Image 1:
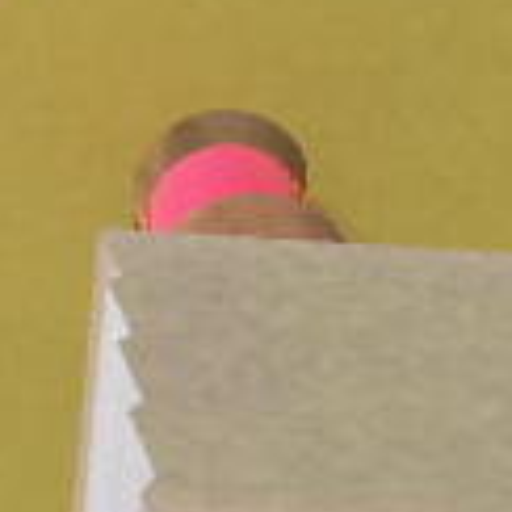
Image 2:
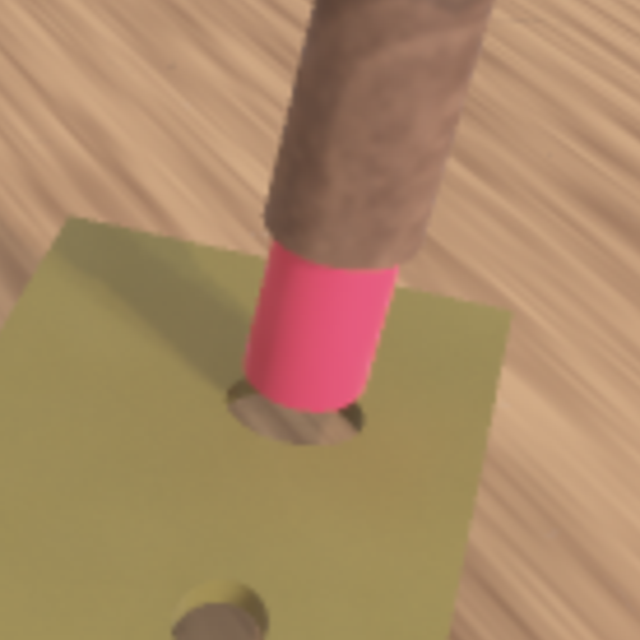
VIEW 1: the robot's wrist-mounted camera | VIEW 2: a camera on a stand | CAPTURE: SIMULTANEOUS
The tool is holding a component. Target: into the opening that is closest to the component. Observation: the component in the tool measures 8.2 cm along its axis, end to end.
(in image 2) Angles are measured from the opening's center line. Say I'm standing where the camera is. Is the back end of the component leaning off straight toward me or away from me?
Toward
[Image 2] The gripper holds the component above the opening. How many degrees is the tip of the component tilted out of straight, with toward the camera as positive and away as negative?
-5°
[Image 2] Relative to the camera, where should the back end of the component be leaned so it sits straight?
Away from the camera
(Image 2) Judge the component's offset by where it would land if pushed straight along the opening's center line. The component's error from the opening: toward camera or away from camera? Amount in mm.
Away from camera, 1 mm.
